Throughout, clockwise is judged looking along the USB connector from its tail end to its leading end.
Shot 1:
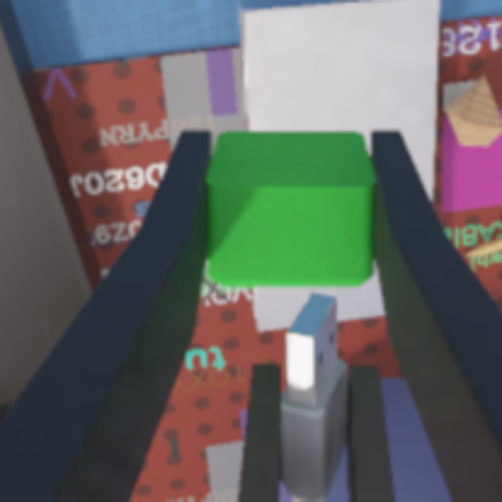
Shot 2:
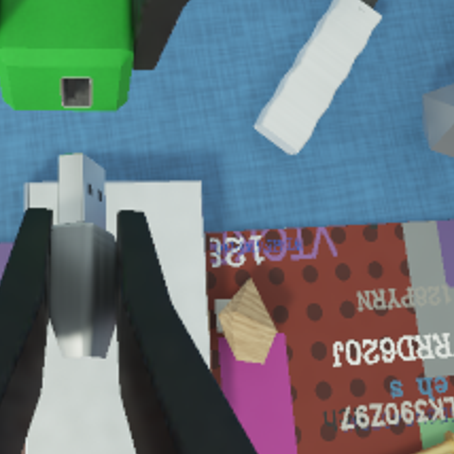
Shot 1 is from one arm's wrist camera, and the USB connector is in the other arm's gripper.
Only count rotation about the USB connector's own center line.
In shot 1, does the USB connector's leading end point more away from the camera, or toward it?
Toward

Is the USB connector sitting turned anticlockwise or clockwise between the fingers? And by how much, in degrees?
21° anticlockwise

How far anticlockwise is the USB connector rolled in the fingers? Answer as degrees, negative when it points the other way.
21
